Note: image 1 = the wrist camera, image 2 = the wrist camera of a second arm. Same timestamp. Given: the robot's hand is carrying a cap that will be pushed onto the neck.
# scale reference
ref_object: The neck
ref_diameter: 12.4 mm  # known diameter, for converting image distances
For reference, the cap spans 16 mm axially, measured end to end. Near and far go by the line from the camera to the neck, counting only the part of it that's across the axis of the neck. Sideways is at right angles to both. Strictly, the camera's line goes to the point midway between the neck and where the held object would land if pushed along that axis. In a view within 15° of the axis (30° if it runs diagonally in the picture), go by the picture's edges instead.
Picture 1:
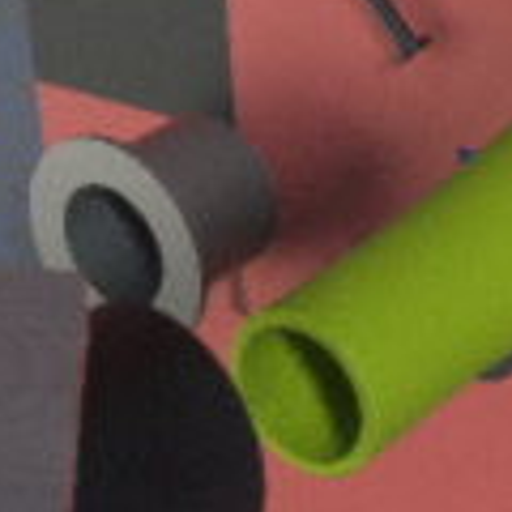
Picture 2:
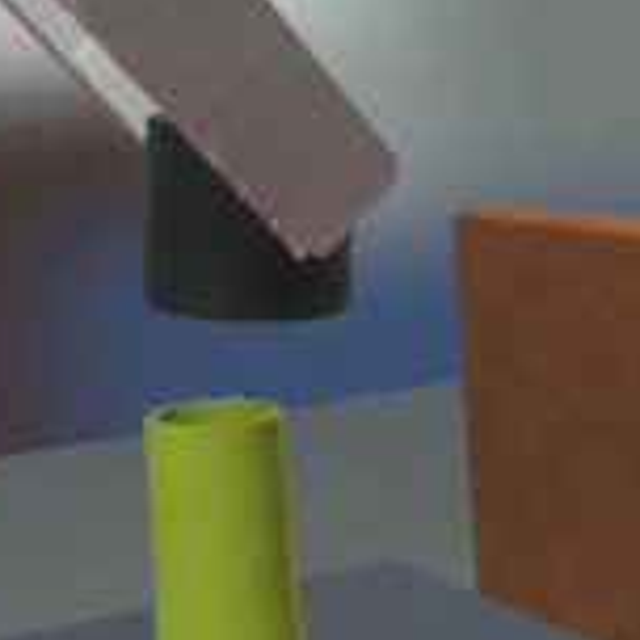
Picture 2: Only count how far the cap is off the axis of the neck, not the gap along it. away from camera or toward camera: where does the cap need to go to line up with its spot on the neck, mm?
toward camera, 1.0 mm
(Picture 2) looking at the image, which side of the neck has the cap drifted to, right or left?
right
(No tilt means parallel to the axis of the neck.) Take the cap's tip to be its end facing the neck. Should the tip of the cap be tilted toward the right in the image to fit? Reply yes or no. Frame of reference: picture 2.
yes
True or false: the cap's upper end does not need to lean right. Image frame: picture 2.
true
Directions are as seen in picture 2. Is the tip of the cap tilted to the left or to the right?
The tip is tilted to the left.
